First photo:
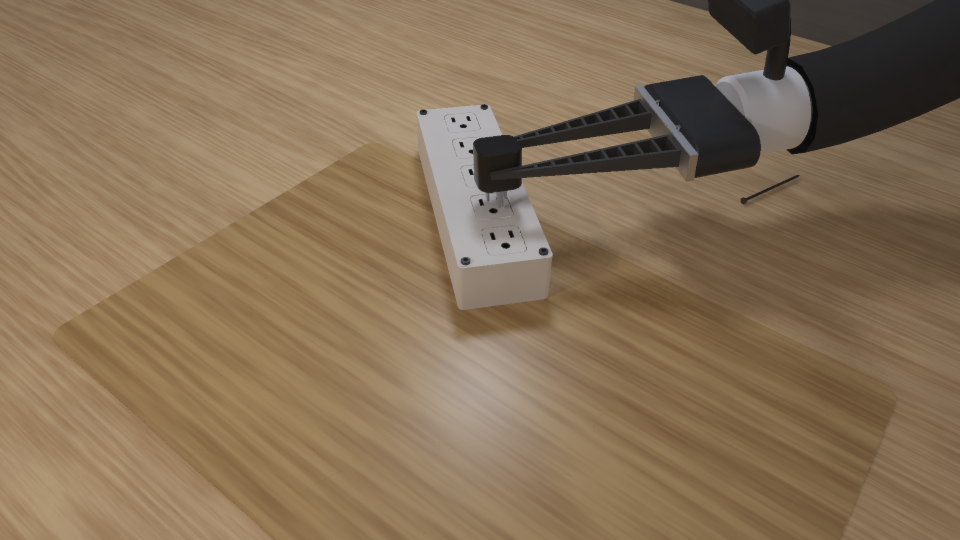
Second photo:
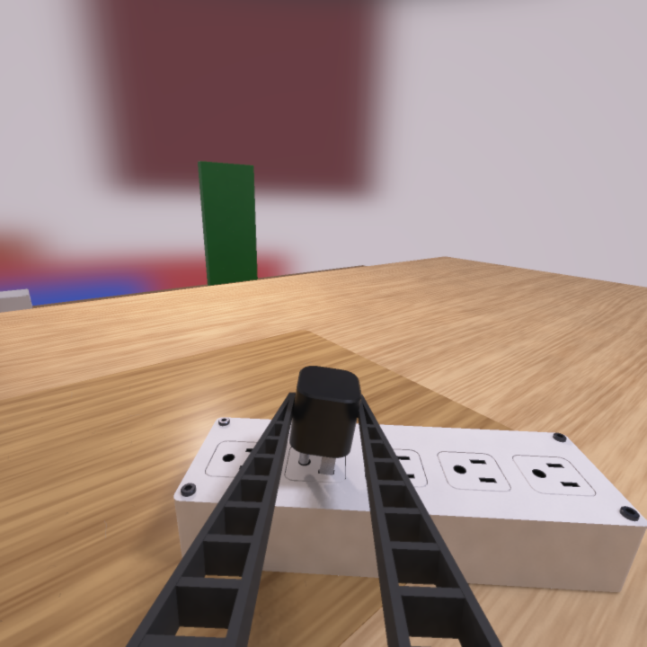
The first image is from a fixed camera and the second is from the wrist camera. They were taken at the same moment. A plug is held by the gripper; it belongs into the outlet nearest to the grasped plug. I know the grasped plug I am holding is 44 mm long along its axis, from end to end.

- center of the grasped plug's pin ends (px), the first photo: (498, 201)
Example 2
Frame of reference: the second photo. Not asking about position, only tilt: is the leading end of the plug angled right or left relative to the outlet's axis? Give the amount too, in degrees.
left, 7°
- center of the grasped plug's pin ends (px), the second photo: (315, 463)
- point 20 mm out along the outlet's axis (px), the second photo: (317, 427)
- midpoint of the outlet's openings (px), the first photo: (491, 205)
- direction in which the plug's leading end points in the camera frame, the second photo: [-0.15, 0.94, 0.31]
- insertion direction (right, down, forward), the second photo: [-0.02, 0.95, 0.32]
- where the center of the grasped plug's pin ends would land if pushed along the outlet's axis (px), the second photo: (315, 468)
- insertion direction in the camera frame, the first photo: [-0.02, 0.74, 0.68]
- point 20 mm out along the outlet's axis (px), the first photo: (492, 182)
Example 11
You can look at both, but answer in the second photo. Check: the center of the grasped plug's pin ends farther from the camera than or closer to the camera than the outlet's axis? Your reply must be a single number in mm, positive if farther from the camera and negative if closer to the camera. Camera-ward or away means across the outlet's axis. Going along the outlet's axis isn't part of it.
-4
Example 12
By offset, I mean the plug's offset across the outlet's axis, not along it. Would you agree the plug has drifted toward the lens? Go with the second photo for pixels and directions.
Yes
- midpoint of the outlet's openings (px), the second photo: (316, 462)
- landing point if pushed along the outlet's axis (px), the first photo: (497, 205)
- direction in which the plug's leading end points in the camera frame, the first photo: [0.03, 0.81, 0.59]
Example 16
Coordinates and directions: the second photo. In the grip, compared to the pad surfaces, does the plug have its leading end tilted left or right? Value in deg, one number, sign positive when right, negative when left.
-7
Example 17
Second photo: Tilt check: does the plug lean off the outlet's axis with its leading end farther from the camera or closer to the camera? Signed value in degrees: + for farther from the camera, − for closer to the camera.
-1
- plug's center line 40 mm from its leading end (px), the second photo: (328, 389)
